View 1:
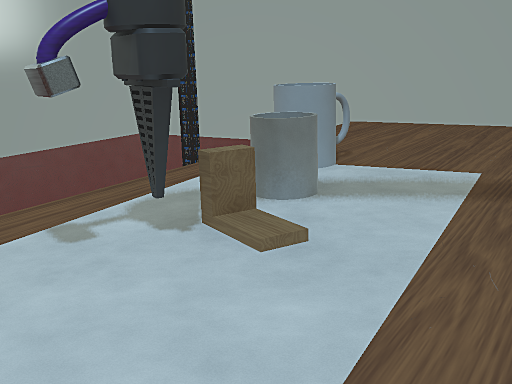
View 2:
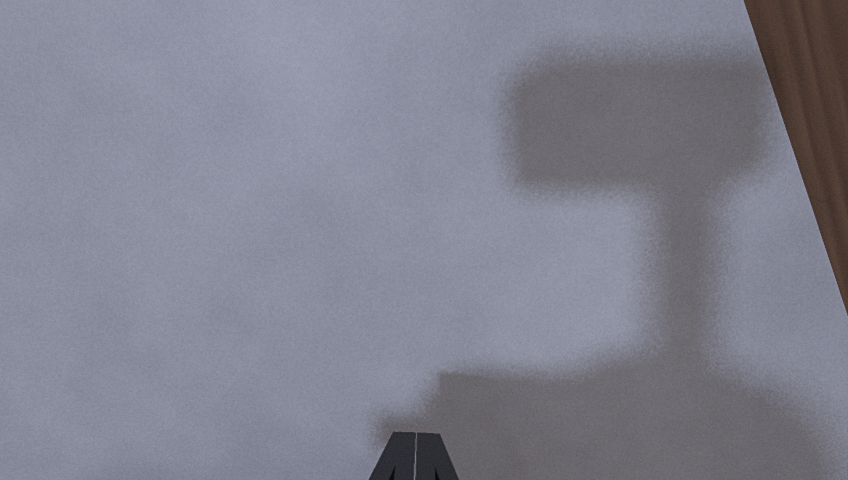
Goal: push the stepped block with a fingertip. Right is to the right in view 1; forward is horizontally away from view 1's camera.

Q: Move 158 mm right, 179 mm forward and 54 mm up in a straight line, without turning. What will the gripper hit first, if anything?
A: The stepped block
